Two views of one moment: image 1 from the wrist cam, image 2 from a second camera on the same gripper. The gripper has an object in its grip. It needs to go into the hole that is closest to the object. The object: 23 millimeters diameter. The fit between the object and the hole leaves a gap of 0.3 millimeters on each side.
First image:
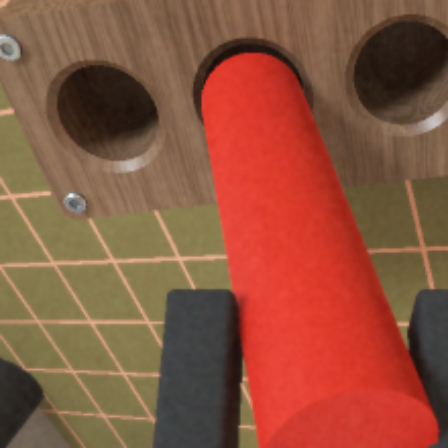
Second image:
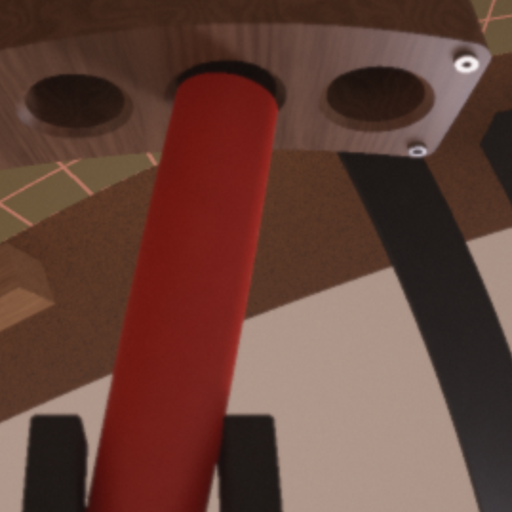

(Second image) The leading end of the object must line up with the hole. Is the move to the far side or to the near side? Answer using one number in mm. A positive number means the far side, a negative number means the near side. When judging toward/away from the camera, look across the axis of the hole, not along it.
0
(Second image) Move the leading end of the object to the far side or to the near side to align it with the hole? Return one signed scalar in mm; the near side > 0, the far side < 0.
0
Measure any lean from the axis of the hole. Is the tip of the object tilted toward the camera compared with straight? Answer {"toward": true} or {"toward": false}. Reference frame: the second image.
{"toward": false}
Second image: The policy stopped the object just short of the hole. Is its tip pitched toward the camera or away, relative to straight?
Its tip is pitched away from the camera.
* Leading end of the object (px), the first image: [252, 104]
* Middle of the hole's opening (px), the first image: [253, 99]
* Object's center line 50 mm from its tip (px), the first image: [287, 227]
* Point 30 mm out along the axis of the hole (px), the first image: [242, 165]
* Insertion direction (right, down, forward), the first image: [0.00, -0.70, 0.71]
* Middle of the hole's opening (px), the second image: [225, 96]
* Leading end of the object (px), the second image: [226, 104]
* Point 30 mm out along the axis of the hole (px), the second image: [232, 210]
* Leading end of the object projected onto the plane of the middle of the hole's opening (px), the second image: [225, 96]
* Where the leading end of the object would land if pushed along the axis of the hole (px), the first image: [253, 99]
